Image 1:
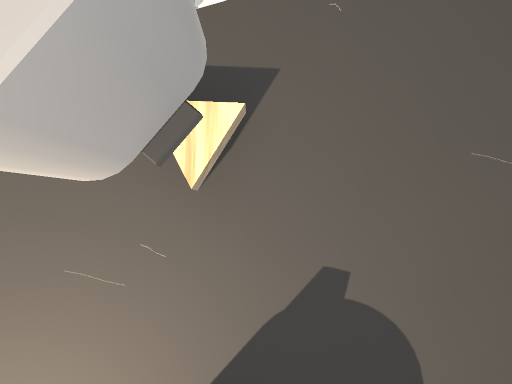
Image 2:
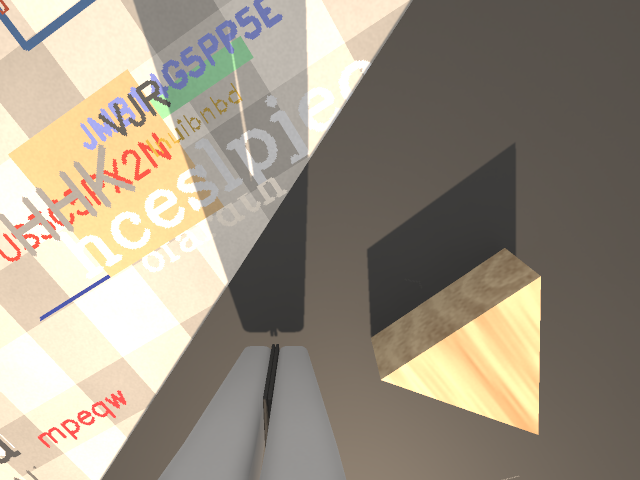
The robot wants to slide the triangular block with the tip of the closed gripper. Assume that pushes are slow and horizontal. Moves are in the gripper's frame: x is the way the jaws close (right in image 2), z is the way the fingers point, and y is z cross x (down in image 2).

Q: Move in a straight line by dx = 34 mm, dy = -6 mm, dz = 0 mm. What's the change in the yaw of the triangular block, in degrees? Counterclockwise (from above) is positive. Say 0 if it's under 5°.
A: 0

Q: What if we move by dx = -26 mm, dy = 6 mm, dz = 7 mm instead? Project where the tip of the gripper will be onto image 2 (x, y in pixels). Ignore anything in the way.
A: (188, 370)

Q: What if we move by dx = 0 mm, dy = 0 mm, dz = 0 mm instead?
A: (276, 365)

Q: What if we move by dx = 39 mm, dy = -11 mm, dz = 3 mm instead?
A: (422, 324)
